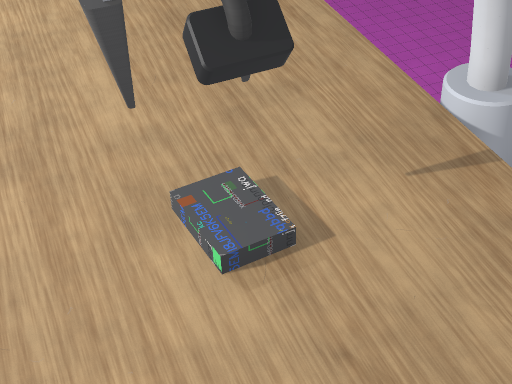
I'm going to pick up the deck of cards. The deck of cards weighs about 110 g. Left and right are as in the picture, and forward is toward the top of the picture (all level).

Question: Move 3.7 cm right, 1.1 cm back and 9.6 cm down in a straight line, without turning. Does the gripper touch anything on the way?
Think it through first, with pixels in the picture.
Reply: Path of the gripper's tip: [189, 93] to [241, 197]
Height above the table: 12.6 cm to 3.1 cm
Nothing is in the way.
Answer: No.
